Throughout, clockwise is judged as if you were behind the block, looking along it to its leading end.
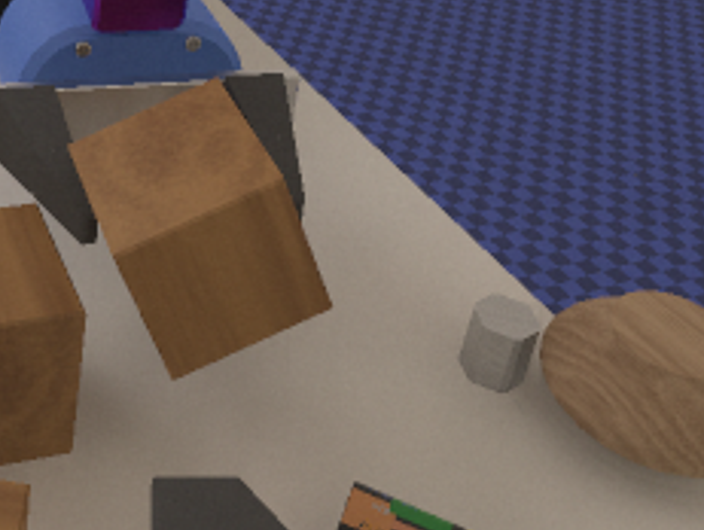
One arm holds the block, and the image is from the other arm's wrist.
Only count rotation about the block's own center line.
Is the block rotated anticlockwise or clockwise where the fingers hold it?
Clockwise

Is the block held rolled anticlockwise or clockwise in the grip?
Clockwise

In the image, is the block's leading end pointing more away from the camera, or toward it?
Toward
